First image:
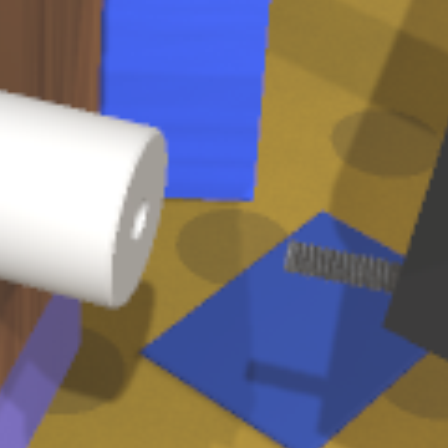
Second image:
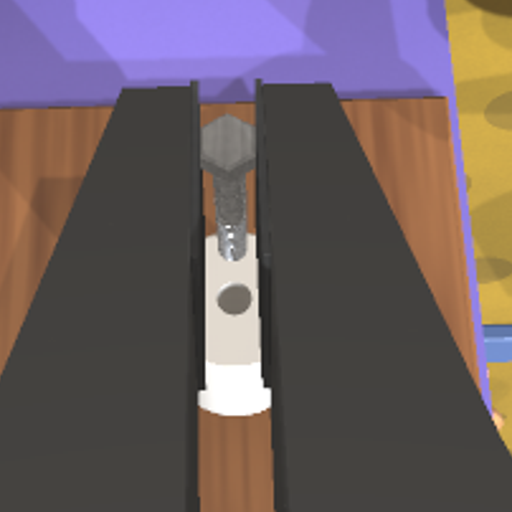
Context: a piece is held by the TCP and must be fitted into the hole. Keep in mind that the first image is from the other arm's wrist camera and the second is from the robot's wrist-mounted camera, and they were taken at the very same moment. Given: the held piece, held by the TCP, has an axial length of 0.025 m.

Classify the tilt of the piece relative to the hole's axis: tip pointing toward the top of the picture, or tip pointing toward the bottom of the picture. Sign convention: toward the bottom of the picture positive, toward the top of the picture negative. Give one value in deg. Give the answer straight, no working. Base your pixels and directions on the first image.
2
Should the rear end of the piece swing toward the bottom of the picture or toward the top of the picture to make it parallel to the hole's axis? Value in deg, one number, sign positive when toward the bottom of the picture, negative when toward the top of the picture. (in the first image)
2
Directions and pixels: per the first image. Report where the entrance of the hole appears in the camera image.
(140, 219)
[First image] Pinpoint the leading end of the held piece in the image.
(288, 255)
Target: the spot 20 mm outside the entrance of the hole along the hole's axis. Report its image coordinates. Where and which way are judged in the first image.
(358, 274)
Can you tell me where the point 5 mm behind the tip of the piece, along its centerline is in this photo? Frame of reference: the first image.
(344, 267)
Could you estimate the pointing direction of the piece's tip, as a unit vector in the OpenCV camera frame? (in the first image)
[-0.94, -0.14, 0.31]
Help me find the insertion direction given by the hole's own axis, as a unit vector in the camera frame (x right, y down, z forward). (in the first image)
[-0.94, -0.19, 0.29]
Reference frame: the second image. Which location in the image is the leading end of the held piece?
(232, 248)
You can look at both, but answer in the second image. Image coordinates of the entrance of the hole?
(234, 298)
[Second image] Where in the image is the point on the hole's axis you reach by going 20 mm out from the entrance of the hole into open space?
(232, 221)
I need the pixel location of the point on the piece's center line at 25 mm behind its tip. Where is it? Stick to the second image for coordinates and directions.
(227, 140)
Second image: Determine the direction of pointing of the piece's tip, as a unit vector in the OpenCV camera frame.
[0.02, 0.41, 0.91]
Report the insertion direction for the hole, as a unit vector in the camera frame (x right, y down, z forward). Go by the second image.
[0.01, 0.45, 0.89]
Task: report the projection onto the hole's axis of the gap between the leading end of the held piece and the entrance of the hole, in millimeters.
13.7 mm
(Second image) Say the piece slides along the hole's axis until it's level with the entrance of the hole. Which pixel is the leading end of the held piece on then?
(234, 299)
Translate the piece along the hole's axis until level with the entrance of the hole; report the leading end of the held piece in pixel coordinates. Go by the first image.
(140, 218)
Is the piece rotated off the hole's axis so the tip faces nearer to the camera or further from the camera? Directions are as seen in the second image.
Further
